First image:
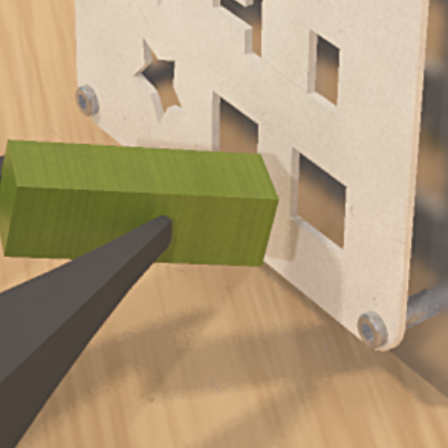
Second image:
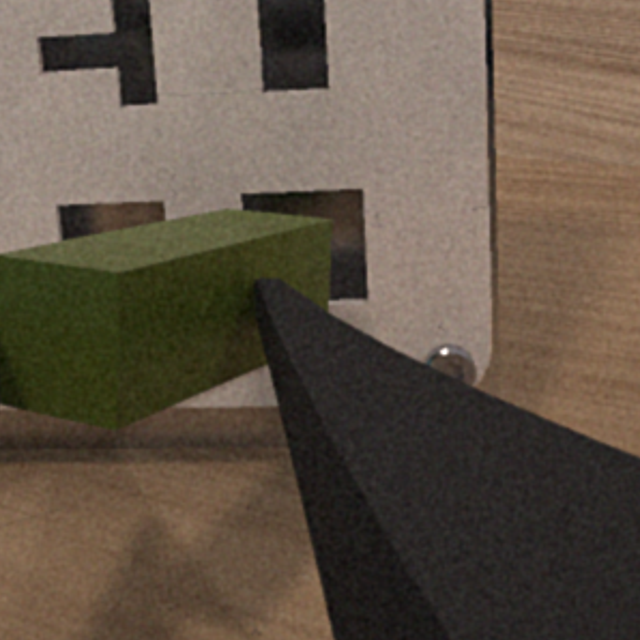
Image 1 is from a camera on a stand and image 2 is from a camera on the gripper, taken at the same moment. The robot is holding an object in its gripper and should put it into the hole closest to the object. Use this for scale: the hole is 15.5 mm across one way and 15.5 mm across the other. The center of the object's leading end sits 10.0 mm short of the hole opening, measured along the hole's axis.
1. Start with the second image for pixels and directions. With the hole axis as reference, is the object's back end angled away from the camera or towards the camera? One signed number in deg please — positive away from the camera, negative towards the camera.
-8
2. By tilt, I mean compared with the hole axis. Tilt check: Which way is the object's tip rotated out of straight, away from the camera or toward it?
The tip is rotated 8° away from the camera.
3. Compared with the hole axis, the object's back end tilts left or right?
left
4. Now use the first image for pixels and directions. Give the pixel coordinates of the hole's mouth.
(317, 202)
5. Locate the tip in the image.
(261, 209)
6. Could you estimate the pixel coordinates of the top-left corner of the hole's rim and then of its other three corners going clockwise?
(291, 146), (346, 186), (342, 259), (289, 217)
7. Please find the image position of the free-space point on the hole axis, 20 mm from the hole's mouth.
(226, 241)
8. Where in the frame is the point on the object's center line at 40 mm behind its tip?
(36, 199)
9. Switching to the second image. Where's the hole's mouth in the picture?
(304, 249)
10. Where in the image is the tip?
(275, 271)
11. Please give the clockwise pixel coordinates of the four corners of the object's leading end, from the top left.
(226, 208), (331, 219), (327, 338), (222, 321)
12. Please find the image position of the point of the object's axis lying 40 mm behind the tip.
(86, 330)
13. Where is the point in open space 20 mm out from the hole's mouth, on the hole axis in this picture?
(301, 306)
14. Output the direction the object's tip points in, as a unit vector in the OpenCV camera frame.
[0.54, -0.04, 0.84]
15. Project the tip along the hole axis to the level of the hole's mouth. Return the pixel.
(278, 245)
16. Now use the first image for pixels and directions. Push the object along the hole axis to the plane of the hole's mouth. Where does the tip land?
(306, 191)
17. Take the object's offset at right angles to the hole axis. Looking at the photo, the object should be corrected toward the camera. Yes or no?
Yes
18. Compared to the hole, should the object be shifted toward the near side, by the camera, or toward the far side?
Toward the near side, 2.0 mm.
